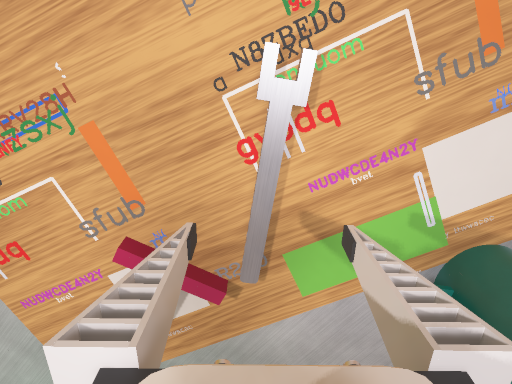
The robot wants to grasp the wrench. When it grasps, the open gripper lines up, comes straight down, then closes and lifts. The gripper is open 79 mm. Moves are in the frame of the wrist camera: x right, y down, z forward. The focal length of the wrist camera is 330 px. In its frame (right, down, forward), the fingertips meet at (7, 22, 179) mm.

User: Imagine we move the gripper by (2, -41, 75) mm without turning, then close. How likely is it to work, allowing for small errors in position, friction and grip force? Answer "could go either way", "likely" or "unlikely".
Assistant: could go either way

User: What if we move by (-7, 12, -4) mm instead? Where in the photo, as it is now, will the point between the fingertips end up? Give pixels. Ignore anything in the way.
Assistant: (256, 257)

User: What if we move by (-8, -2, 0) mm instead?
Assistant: (254, 229)
